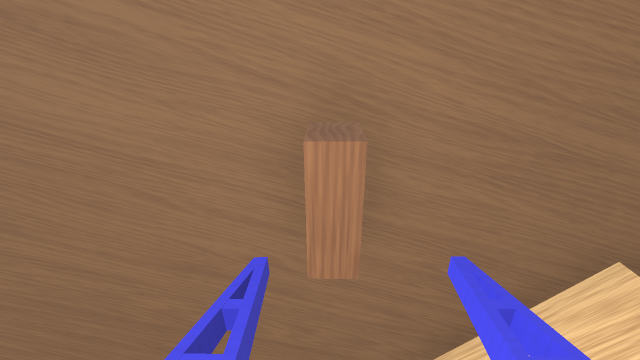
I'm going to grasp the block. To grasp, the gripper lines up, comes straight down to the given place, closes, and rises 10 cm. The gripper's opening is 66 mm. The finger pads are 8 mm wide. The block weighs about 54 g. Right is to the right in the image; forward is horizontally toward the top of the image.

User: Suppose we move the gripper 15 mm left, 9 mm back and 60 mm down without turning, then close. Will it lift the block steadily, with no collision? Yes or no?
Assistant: Yes
